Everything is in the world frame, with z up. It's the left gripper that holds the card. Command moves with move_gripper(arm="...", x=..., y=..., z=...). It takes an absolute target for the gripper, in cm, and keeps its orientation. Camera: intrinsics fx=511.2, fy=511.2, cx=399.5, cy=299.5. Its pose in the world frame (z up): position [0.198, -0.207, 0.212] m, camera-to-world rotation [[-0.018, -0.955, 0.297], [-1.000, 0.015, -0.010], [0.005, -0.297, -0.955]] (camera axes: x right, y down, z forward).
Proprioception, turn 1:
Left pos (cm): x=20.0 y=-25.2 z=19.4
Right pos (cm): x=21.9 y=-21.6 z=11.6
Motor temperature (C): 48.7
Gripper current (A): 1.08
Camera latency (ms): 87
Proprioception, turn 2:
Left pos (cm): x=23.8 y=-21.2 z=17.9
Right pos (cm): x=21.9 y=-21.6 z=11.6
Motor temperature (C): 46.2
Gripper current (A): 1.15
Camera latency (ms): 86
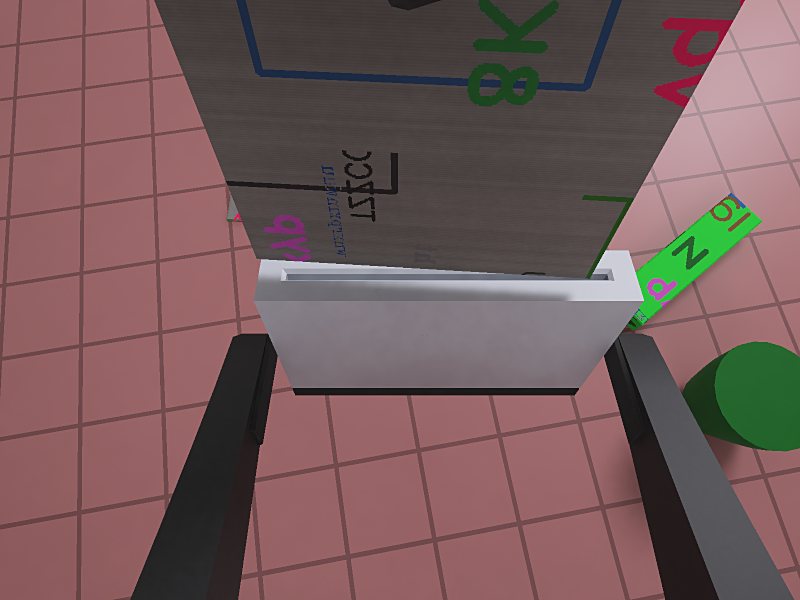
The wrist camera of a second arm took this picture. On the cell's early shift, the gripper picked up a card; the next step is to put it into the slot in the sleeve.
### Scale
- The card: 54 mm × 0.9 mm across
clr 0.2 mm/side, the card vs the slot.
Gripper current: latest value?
1.15 A

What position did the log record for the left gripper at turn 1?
x=20.0 y=-25.2 z=19.4

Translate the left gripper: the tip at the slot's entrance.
move_gripper(arm="left", x=23.8, y=-21.6, z=17.6)

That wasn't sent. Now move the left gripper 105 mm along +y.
move_gripper(arm="left", x=23.8, y=-10.7, z=17.9)
